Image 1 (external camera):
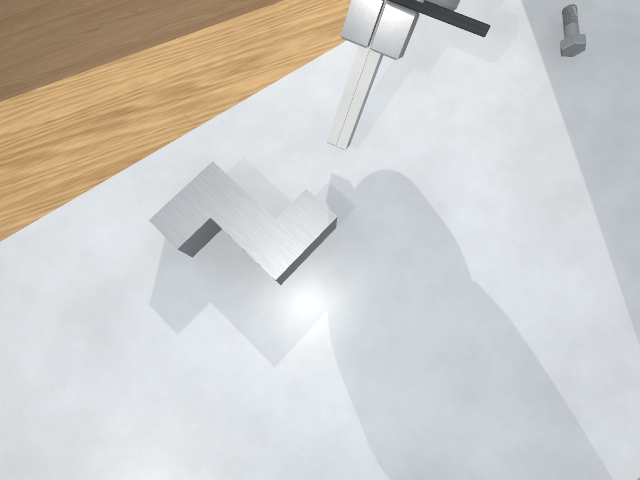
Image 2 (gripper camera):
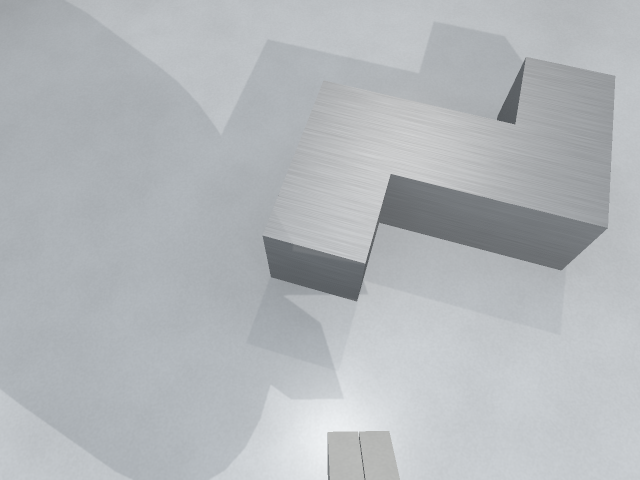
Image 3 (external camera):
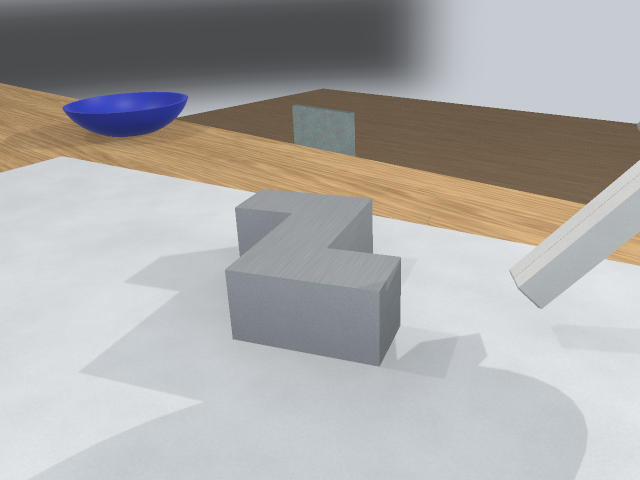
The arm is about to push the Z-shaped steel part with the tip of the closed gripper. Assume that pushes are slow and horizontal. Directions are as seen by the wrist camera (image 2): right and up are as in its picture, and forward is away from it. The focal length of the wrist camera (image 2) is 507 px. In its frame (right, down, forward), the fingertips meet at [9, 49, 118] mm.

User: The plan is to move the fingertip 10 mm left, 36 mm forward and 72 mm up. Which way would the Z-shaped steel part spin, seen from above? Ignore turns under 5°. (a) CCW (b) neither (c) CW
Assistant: c

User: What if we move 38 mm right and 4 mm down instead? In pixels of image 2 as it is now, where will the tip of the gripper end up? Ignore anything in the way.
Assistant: [520, 467]

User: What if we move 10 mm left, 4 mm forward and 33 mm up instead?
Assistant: [313, 305]

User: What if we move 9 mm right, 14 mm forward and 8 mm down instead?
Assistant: [387, 458]

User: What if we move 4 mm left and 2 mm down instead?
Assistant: [342, 458]
